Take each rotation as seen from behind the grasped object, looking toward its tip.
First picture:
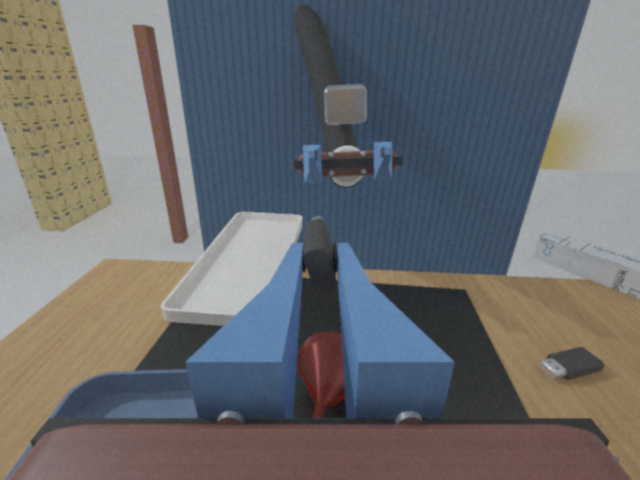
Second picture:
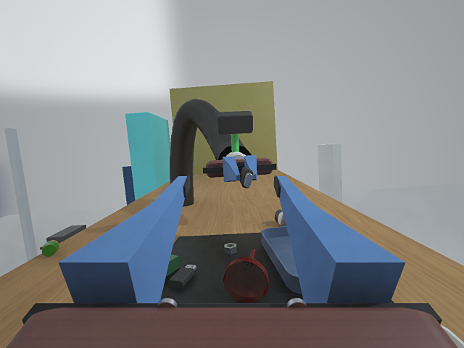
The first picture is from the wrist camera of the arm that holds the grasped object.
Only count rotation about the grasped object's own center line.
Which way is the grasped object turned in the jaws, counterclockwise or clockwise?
Counterclockwise
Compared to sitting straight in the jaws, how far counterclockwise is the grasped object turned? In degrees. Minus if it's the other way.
16
